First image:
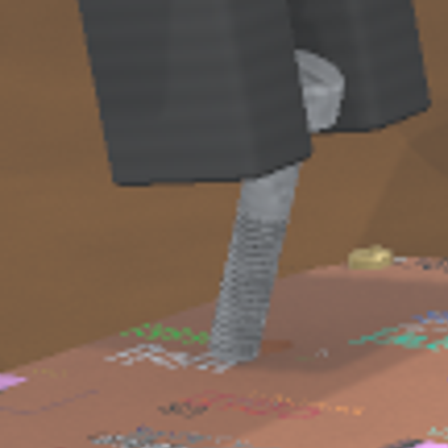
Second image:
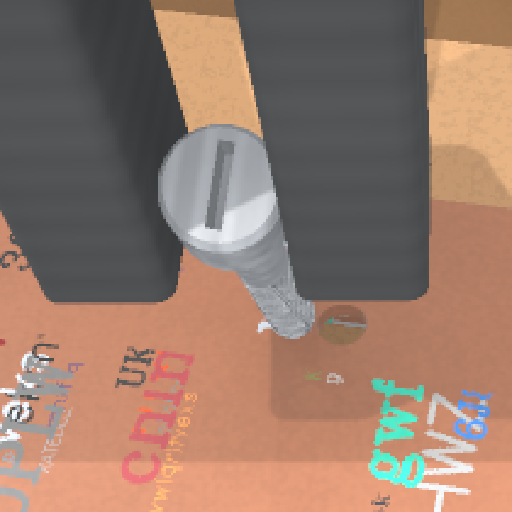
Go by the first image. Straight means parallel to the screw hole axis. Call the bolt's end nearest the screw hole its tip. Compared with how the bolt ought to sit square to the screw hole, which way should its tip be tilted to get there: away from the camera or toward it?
Toward it
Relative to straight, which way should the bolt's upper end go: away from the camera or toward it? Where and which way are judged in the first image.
Its upper end should go away from the camera.
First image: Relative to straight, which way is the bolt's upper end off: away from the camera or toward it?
Its upper end is off toward the camera.
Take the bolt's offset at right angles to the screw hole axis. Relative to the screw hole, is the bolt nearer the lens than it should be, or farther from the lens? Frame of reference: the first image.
Nearer
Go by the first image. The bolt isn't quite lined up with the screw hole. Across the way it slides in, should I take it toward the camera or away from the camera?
away
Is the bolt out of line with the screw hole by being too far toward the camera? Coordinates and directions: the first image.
Yes
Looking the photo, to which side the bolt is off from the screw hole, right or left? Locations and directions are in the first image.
Left
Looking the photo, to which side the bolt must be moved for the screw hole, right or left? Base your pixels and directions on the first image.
Right
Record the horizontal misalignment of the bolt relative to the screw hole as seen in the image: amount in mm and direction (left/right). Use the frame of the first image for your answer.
3 mm left
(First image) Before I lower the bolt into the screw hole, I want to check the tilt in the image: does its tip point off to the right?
No
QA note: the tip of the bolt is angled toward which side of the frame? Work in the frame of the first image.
Left
